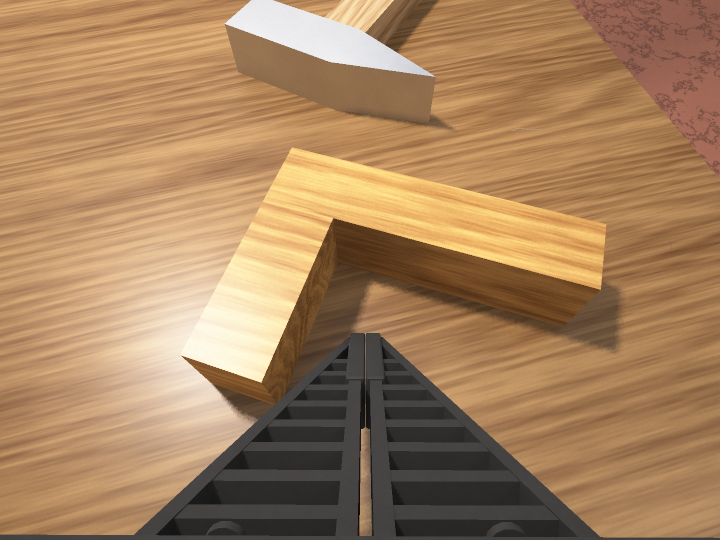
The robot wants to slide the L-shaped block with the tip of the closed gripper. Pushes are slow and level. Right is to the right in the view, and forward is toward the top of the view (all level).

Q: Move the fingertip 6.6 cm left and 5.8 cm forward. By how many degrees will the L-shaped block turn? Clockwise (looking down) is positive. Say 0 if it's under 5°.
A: 43

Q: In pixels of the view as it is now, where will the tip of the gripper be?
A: (208, 221)
